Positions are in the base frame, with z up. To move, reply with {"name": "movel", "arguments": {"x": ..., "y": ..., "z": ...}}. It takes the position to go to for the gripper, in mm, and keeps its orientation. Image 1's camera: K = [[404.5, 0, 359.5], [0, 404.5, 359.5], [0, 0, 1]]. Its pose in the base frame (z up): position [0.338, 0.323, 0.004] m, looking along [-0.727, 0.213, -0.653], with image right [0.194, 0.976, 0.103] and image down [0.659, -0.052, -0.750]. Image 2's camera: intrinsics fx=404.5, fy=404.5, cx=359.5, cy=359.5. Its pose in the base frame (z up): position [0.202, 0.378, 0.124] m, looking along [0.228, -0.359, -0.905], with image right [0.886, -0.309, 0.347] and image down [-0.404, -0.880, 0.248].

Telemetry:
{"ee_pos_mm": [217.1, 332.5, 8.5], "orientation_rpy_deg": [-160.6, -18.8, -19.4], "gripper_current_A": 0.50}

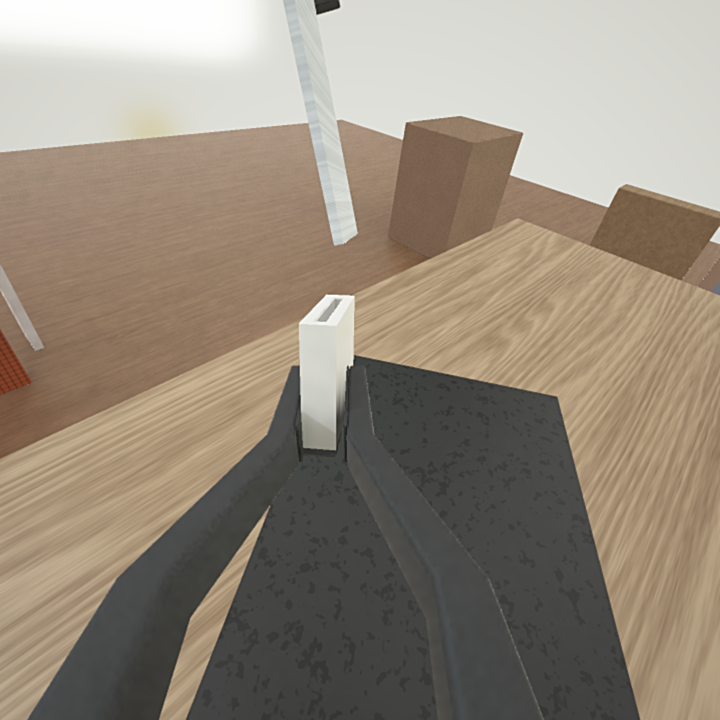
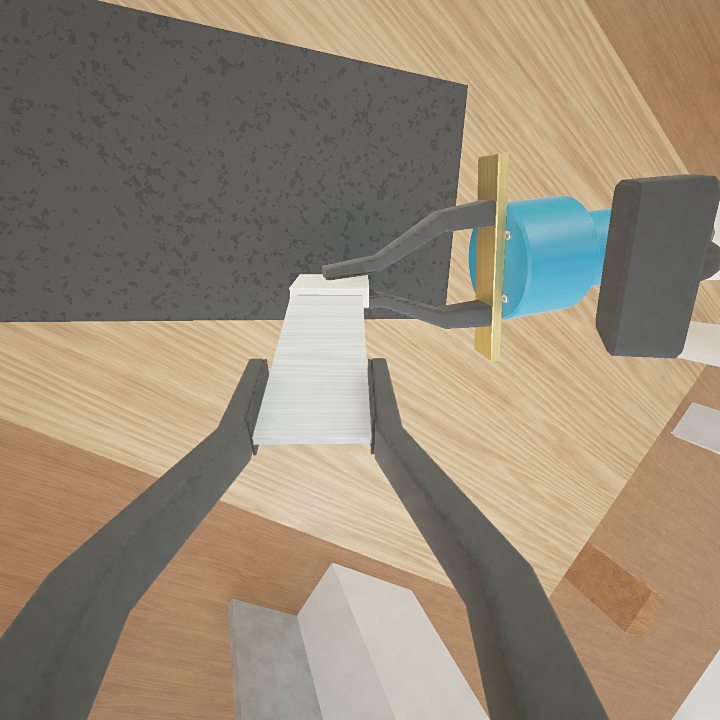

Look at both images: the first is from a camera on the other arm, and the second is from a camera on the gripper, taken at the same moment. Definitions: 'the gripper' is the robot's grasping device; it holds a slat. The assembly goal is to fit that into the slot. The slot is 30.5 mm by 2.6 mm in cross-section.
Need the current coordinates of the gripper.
[217.1, 332.5, 8.5]

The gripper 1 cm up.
{"name": "movel", "arguments": {"x": 217.1, "y": 332.5, "z": 18.5}}
